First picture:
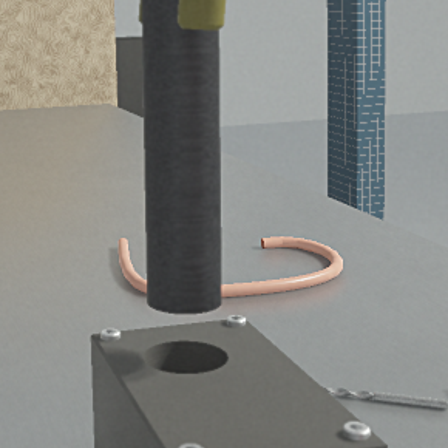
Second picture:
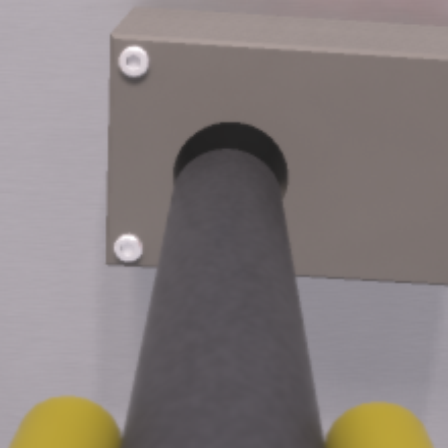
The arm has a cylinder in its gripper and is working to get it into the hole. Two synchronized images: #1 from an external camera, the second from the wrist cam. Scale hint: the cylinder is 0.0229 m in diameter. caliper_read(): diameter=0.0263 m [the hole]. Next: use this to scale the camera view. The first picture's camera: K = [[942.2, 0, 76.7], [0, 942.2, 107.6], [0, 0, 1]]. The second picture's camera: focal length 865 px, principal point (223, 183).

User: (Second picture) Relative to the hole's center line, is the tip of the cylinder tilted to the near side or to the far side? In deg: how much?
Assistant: 0 deg
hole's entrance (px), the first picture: (185, 356)
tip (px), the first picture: (184, 301)
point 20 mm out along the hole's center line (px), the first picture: (184, 294)
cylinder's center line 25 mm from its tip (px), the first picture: (183, 222)
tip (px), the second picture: (226, 201)
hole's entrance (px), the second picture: (230, 177)
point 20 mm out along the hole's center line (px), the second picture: (230, 207)
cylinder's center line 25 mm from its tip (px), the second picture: (226, 247)
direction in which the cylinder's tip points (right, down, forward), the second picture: [0.01, -0.31, 0.95]
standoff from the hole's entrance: 17.2 mm
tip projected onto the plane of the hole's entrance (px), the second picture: (226, 176)
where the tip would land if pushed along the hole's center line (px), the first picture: (185, 355)
